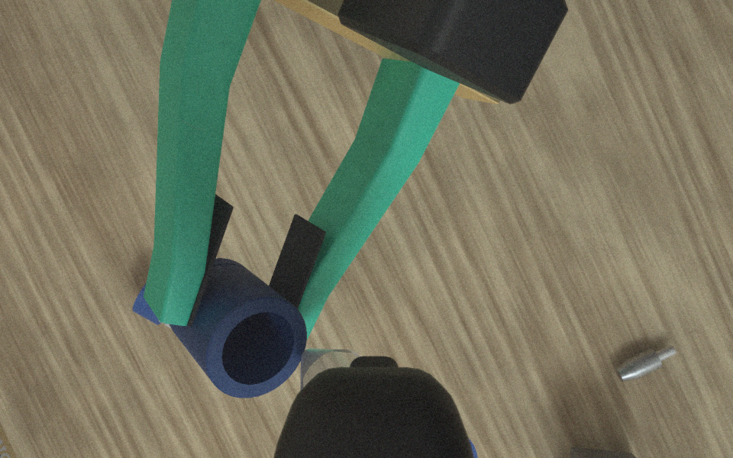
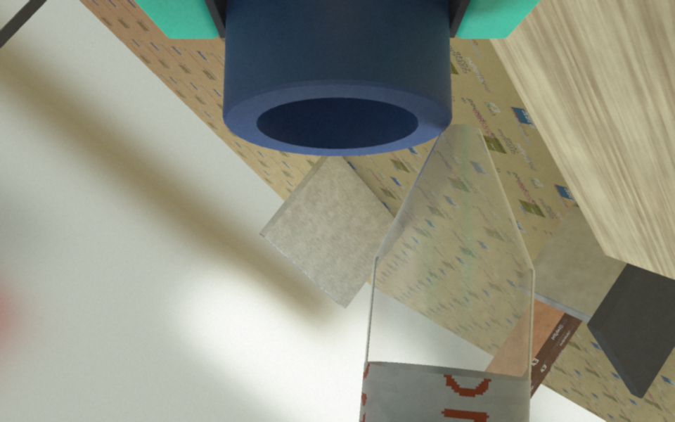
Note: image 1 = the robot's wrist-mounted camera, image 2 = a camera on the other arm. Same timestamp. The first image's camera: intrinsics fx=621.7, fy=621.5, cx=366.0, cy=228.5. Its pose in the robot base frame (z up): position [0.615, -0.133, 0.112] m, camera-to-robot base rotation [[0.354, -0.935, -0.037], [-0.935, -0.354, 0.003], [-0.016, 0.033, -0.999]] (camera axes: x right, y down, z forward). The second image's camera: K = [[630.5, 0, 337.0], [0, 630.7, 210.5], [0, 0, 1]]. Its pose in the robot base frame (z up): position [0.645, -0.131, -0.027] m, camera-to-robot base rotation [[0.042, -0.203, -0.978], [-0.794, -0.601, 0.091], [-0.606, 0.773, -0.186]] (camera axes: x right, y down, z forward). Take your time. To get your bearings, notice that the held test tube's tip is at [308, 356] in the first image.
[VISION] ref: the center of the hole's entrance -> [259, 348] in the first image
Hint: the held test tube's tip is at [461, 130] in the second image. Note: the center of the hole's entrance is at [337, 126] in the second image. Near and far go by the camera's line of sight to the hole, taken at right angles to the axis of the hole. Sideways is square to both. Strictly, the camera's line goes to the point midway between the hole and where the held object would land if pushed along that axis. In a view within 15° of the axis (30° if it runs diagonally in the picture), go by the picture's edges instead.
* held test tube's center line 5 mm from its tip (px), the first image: [316, 364]
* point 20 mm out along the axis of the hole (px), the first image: [293, 383]
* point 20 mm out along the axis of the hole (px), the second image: [337, 284]
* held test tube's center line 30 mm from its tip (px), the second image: [445, 371]
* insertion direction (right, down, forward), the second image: [0.00, -0.98, 0.18]
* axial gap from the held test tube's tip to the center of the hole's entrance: 0.4 mm
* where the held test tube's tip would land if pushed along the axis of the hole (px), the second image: [461, 127]
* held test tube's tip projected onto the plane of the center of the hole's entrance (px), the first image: [308, 356]
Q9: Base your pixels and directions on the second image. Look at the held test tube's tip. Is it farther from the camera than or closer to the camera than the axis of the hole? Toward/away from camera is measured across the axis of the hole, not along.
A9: farther
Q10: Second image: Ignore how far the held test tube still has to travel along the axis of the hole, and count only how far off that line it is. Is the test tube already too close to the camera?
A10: No
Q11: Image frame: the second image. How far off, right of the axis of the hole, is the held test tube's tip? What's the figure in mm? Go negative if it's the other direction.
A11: 15.7
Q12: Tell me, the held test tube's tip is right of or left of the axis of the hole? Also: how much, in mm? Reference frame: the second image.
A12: right, 15.7 mm
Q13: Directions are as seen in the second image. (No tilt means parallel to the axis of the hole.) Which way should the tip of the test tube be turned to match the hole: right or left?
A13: Left
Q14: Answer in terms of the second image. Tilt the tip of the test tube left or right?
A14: Left
